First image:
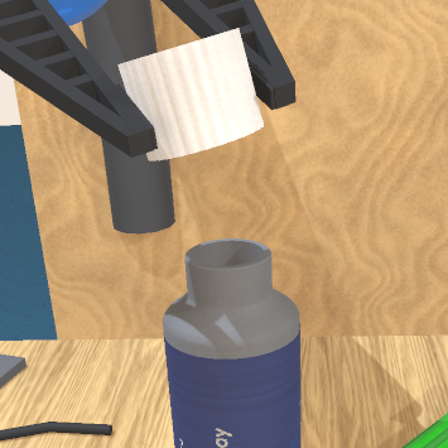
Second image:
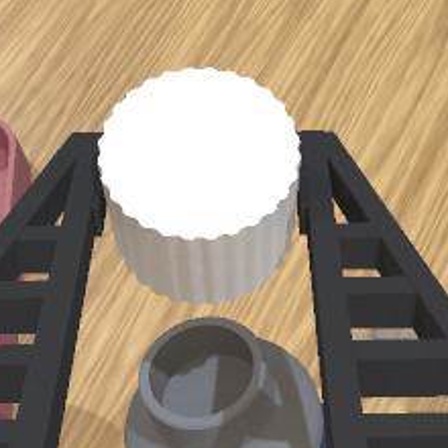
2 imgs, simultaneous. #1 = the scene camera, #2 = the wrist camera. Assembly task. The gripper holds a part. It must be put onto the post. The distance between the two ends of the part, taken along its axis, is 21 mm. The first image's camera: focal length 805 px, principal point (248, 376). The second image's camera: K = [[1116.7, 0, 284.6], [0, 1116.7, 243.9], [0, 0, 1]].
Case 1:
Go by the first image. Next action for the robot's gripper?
Tilt the part's rear end 13.2° to the right and 6.2° nearer to the camera, pivoting on its leading end. Move the part 4 mm to the right and 9 mm further from the camera. Then slide it straight on.
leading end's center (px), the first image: (205, 142)
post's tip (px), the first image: (228, 252)
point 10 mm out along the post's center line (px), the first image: (226, 214)
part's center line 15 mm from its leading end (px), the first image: (186, 74)
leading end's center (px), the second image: (204, 223)
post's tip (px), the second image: (201, 369)
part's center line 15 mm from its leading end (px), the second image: (201, 172)
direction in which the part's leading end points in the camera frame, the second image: [-0.03, 0.46, 0.89]
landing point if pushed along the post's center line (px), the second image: (240, 330)
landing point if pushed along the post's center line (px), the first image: (213, 266)
